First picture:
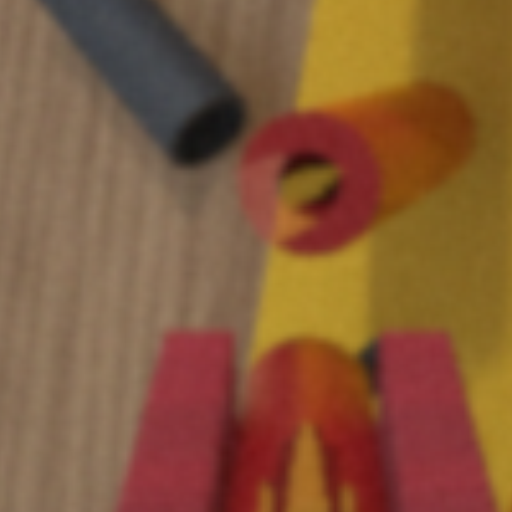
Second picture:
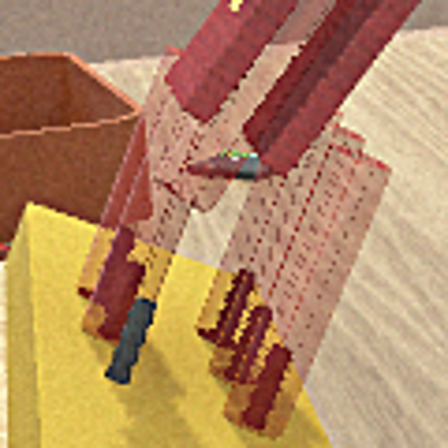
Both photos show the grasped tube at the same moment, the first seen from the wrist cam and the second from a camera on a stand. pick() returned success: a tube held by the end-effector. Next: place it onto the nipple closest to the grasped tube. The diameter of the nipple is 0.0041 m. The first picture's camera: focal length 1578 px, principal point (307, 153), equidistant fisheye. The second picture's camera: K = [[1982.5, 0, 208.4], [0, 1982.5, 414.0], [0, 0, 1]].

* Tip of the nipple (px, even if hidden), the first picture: (351, 389)
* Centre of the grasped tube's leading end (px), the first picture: (307, 396)
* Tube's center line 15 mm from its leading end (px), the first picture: (307, 447)
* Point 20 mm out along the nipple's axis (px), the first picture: (293, 449)
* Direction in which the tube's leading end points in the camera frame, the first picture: [0.00, -0.08, 1.00]
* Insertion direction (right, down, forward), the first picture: [0.25, -0.09, 0.96]
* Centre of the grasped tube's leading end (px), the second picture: (180, 195)
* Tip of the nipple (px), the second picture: (147, 300)
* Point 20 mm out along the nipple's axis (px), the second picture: (194, 178)
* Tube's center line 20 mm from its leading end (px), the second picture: (256, 84)
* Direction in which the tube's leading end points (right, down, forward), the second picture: [-0.57, 0.81, 0.16]
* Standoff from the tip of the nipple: 0.0163 m
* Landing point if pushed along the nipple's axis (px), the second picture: (142, 293)
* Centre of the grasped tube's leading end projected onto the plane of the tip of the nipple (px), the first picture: (352, 353)

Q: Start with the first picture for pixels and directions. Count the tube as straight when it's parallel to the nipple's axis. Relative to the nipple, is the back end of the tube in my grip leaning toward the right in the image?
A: Yes

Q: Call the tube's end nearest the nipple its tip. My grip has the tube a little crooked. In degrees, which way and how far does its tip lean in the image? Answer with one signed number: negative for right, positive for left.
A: 14°

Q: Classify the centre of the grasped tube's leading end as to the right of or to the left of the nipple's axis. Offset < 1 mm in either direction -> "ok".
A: ok

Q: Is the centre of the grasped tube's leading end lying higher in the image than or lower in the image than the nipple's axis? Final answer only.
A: Higher

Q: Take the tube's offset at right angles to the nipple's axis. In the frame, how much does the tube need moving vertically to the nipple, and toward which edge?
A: 3.3 mm, toward the bottom edge

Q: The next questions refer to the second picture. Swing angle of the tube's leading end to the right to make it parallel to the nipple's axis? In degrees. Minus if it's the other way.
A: +13

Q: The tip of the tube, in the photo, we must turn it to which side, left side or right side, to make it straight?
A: right
